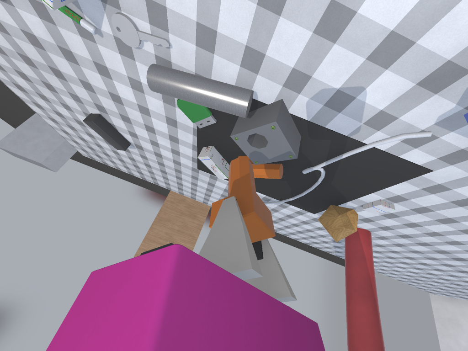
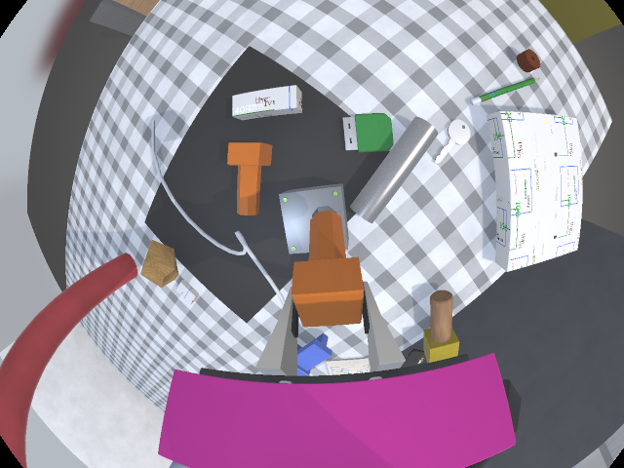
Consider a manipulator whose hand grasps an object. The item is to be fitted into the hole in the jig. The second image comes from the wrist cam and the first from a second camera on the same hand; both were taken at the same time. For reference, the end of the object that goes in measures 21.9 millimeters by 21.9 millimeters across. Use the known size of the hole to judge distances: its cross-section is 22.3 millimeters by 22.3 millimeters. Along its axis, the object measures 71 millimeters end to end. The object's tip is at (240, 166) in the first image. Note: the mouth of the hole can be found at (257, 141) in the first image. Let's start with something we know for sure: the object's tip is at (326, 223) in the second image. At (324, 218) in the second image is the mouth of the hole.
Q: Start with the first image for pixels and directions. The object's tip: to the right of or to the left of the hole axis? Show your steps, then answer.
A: Tip at (240, 166), hole at (257, 141)
Gap along the axis ≈ 38.3 mm
Pushed straight in, it lands at (250, 138)
Its miss has a component of 7.1 px left
Scale that way ≈ 0.91 px/mm
Offset = 7.1 / 0.91 = 7.8 mm
=> left
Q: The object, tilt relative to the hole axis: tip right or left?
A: left
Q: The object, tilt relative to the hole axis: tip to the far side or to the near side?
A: far side
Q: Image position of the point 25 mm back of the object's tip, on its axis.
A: (241, 184)
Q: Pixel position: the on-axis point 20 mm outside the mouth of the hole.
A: (252, 155)
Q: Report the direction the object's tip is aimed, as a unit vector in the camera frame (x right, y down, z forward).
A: [0.00, -0.67, 0.74]
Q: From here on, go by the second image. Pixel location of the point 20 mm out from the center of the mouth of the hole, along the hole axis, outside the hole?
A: (321, 224)
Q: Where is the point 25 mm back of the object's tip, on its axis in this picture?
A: (327, 247)
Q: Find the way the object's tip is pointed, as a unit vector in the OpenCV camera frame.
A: [0.00, -0.67, 0.74]
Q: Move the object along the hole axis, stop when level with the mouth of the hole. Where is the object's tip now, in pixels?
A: (331, 212)
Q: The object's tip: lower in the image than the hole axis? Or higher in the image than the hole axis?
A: higher
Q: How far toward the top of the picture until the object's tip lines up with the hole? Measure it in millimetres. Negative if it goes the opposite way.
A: -5.7
